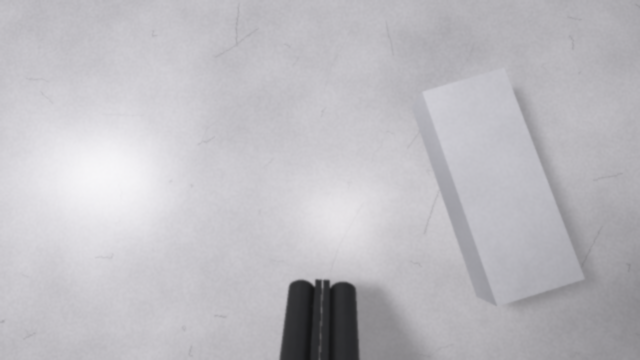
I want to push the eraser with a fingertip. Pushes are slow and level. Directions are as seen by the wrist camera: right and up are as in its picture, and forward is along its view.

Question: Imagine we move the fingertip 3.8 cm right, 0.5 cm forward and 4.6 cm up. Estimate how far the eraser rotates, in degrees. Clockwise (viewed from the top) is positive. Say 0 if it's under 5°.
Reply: 19

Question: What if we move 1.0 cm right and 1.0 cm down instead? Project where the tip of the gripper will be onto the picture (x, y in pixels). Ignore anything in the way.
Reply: (359, 338)
